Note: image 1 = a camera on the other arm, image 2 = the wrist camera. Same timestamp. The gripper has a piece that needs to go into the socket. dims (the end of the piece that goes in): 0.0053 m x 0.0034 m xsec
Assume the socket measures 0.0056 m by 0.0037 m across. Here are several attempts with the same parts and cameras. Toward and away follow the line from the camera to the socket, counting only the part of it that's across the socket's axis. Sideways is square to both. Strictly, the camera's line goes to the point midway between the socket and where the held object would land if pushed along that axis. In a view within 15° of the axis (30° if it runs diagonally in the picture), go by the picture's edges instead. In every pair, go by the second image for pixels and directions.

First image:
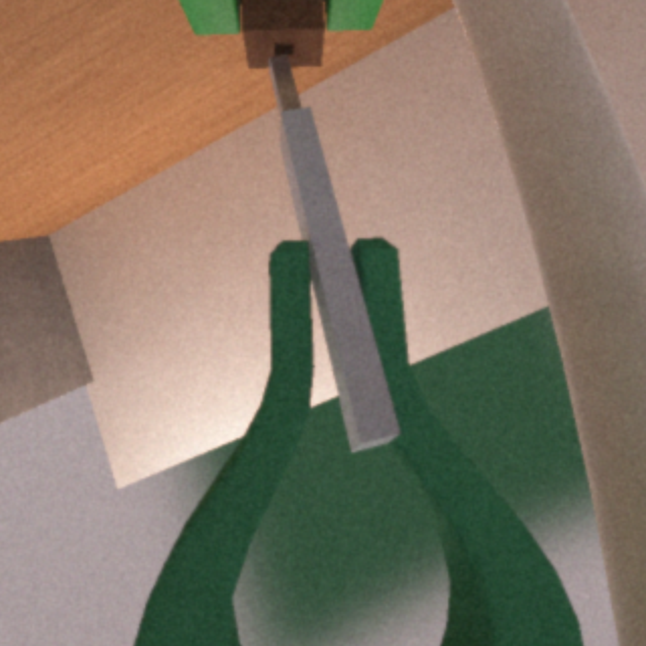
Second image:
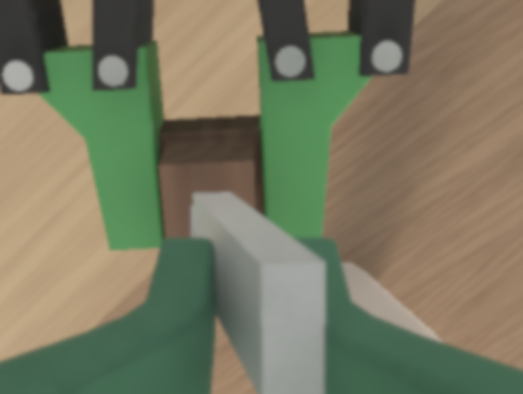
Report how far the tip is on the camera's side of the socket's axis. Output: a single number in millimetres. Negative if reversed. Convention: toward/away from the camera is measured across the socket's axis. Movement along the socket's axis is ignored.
0
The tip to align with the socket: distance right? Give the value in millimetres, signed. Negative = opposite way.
1
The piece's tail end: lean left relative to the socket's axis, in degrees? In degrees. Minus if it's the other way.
-8.3
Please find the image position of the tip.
(201, 220)

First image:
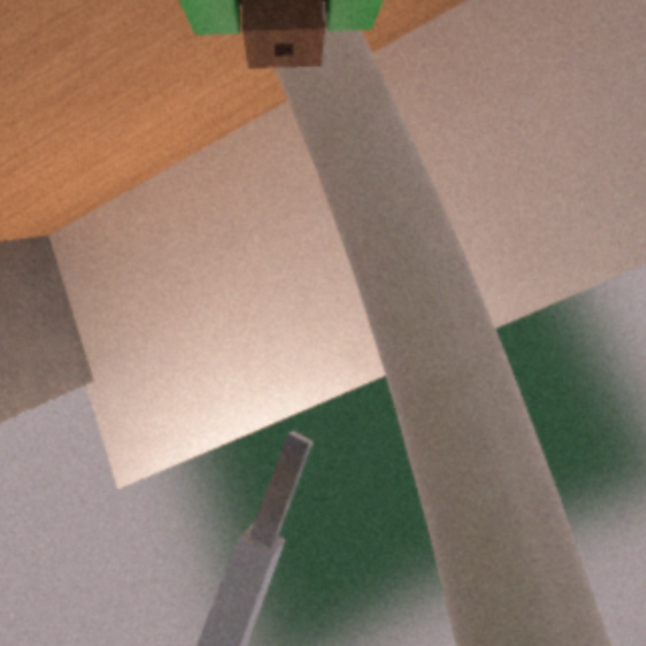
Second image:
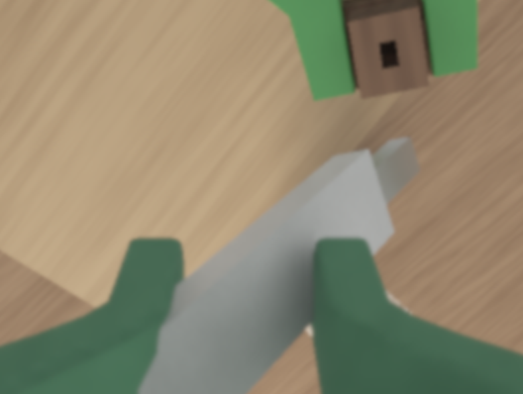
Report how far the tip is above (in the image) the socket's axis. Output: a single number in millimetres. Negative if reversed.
-1
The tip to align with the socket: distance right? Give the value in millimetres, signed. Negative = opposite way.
-1
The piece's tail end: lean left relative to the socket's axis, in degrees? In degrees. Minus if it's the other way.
24.4
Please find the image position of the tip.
(405, 154)

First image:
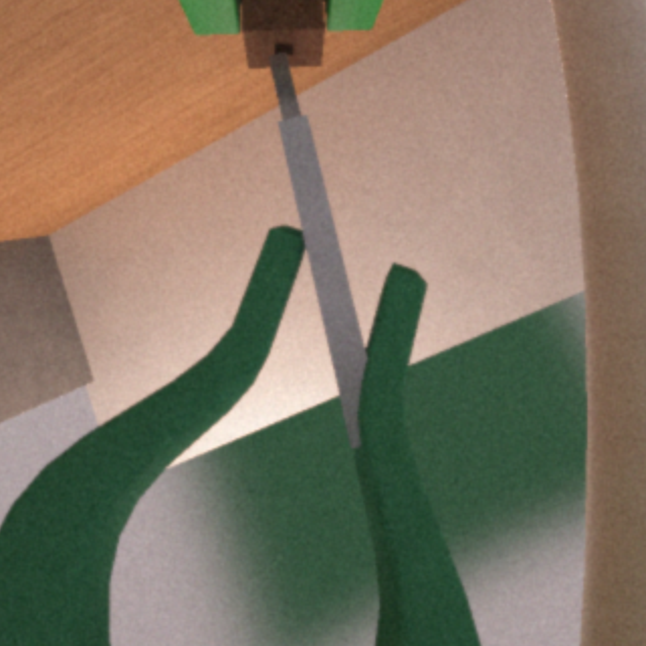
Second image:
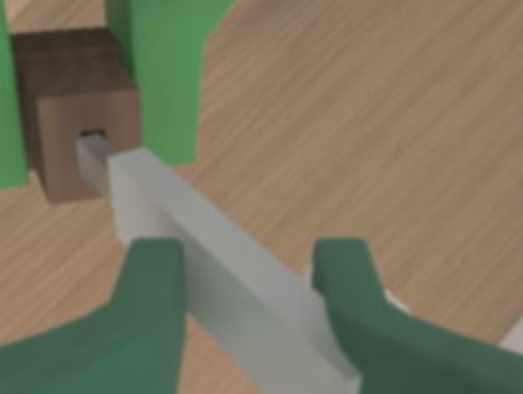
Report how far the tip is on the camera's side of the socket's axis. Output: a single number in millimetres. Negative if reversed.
1
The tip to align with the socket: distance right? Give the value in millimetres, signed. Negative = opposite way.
1
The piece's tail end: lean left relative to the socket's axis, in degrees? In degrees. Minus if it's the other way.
-9.6
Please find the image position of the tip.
(88, 152)
